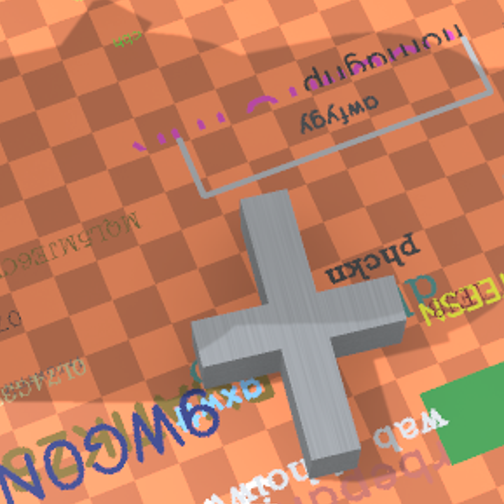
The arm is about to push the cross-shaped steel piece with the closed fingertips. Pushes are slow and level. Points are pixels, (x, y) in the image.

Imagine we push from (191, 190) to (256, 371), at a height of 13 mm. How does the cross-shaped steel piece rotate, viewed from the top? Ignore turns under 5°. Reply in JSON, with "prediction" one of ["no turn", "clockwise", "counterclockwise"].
{"prediction": "counterclockwise"}
